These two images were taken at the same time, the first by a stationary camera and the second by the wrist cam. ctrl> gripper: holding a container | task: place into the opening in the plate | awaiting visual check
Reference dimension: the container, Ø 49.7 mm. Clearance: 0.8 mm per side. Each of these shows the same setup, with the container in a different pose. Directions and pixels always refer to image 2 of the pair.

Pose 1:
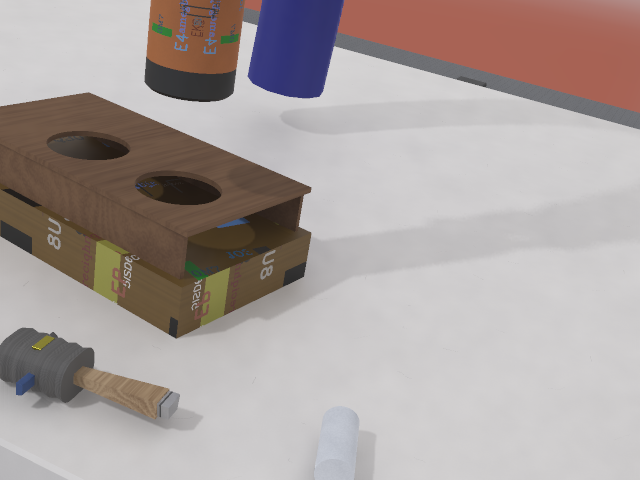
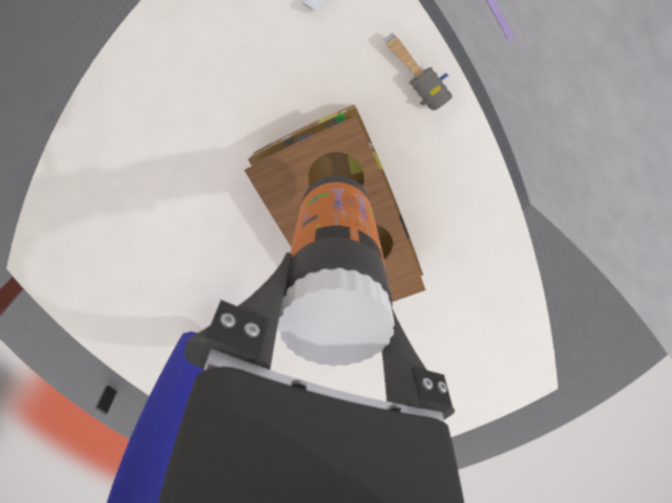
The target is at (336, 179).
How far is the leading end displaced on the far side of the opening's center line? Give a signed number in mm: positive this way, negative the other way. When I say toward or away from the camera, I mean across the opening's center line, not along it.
0

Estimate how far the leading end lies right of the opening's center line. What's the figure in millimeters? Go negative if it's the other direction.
0

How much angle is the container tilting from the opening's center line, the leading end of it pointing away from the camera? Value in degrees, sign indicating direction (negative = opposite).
0

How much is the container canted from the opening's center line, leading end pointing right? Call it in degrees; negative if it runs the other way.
0
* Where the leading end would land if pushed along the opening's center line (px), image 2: (336, 179)

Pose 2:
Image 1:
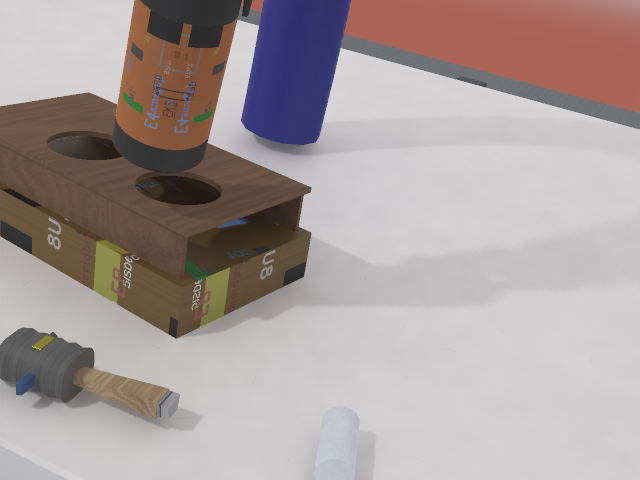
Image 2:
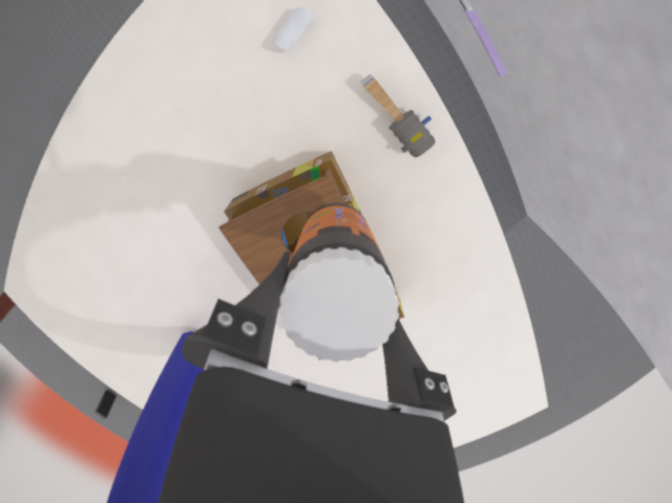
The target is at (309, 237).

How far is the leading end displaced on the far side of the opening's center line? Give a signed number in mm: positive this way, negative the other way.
-24

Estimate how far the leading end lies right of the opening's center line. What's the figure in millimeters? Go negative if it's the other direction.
21

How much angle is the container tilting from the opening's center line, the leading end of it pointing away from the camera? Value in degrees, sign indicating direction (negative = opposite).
15

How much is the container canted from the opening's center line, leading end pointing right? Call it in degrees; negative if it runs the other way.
1
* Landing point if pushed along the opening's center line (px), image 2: (336, 214)

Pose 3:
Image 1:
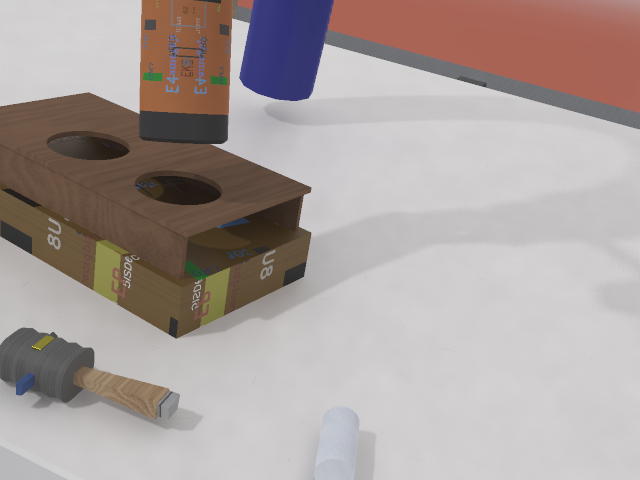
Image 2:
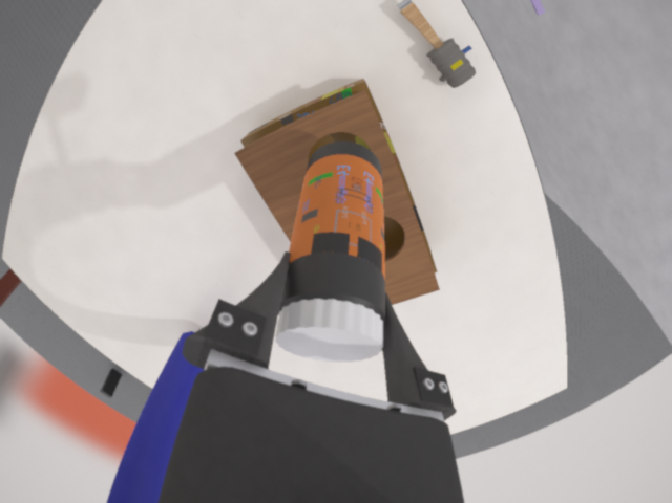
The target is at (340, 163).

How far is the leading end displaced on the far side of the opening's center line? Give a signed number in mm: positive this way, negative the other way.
-7

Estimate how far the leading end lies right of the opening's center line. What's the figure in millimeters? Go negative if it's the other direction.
3

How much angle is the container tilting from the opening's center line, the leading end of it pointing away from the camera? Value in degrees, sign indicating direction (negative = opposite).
-17

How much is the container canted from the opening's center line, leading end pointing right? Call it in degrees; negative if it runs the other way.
2
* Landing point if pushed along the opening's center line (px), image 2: (344, 155)

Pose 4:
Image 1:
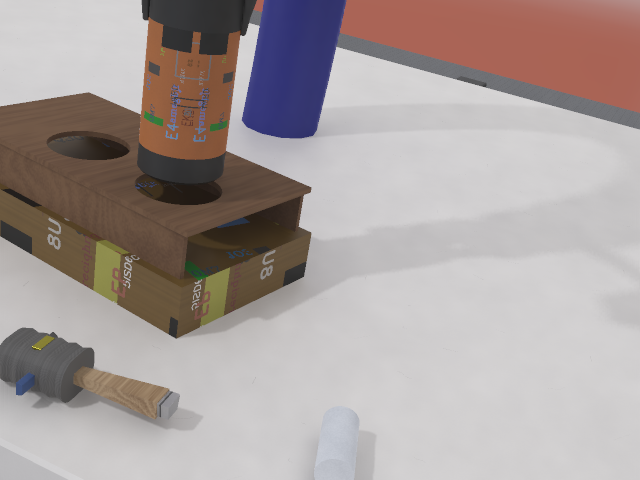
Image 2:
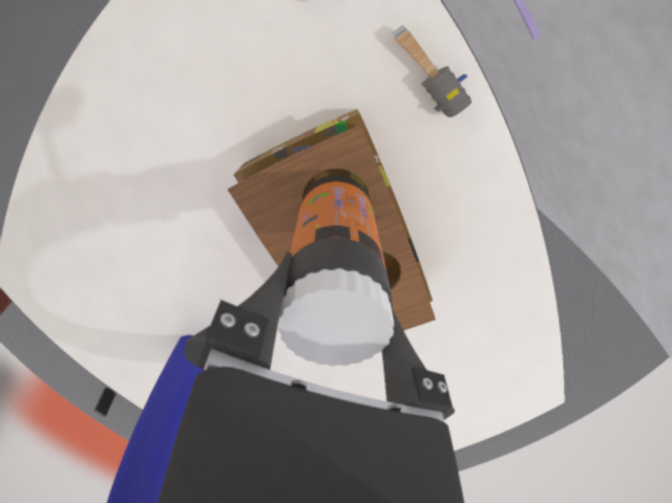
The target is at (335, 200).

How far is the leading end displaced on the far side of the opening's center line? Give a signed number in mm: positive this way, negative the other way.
0

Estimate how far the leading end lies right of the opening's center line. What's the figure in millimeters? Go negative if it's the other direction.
0

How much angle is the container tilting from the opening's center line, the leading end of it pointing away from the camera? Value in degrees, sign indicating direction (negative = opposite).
0

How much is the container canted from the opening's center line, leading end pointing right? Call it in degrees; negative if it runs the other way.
0
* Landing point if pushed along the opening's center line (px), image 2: (336, 200)
